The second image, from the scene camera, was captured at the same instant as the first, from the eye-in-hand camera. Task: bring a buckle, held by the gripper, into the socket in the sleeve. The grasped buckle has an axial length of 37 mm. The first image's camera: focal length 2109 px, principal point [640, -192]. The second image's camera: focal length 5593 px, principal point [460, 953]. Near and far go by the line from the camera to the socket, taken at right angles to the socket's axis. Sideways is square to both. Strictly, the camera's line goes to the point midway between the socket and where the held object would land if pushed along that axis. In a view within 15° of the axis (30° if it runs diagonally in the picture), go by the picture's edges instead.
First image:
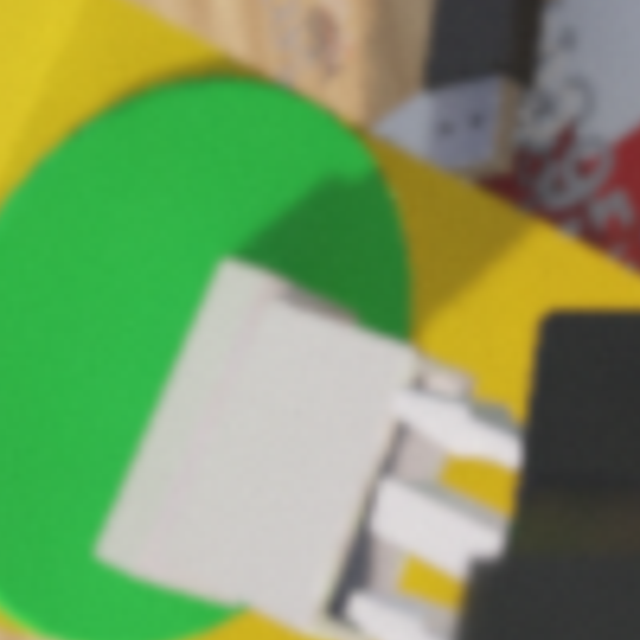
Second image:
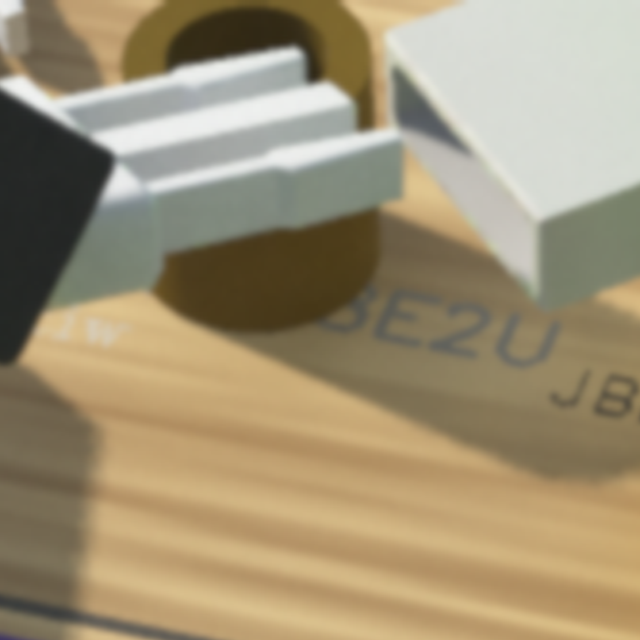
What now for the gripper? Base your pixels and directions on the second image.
Tilt the buckle's back end 6.8° down in the image and 3.4° away from the camera, pivoting on its tip. Twist it 13.9° clockwise, as seen from its back end. Shift the buckle 6 mm down in the image and 6 mm away from the camera. Then push it straight in.
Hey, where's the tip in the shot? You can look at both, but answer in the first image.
[398, 502]
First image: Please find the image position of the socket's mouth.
[394, 500]
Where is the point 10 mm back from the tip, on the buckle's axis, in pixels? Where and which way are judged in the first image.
[468, 538]
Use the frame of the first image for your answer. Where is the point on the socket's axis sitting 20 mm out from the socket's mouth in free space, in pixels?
[556, 569]
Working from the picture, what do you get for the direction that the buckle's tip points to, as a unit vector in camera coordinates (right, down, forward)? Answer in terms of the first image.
[-0.64, -0.03, 0.77]
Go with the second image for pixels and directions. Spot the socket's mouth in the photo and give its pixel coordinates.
[461, 172]
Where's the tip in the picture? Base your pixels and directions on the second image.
[348, 122]
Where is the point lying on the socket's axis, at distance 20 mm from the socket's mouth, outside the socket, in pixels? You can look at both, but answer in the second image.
[218, 262]
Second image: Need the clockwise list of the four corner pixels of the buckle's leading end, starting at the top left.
[292, 46], [403, 137], [404, 200], [295, 108]
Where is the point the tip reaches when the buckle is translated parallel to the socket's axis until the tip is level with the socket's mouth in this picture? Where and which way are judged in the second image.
[459, 81]
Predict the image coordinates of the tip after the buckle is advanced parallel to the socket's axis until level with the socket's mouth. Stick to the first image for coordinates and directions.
[327, 472]
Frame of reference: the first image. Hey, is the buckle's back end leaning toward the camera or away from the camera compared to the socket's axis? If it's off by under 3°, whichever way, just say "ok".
Toward
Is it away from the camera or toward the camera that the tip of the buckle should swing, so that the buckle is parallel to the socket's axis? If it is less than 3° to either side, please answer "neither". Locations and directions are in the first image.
Toward
